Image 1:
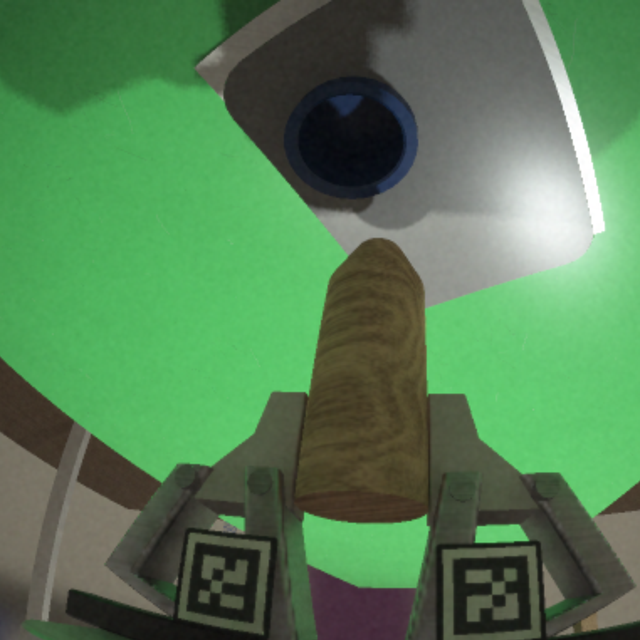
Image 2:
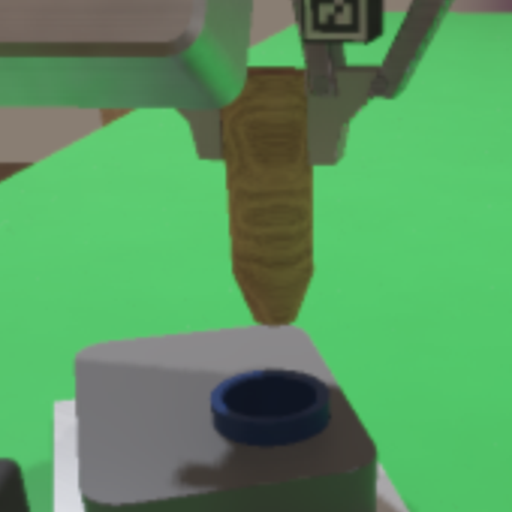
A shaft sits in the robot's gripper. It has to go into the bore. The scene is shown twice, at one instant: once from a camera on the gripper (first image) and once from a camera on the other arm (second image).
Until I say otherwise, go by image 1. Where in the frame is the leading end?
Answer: (378, 256)

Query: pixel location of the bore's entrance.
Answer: (349, 143)

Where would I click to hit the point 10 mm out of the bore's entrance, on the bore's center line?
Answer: (345, 158)

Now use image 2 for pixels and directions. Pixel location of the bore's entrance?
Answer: (270, 394)

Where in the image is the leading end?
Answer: (275, 318)

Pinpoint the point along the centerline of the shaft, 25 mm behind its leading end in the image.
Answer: (271, 235)

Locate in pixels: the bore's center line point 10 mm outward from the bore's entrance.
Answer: (268, 361)

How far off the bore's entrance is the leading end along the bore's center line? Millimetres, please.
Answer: 10.6 mm

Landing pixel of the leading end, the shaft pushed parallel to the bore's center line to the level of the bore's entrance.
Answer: (276, 351)

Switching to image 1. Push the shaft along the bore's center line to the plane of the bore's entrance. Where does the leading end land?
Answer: (380, 235)

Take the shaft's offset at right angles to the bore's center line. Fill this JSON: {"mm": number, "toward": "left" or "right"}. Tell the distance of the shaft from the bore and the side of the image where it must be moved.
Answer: {"mm": 12.1, "toward": "left"}

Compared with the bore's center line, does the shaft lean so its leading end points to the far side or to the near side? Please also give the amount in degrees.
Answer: 2° to the near side

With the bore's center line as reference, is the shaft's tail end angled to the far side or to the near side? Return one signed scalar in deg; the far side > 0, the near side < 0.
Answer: 2

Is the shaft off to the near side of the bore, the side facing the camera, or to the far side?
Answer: far

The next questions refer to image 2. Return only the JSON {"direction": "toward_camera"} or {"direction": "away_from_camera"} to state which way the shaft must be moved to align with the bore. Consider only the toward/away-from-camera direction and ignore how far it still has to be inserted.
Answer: {"direction": "toward_camera"}

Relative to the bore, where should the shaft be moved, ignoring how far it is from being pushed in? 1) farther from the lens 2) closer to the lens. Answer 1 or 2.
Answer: 2
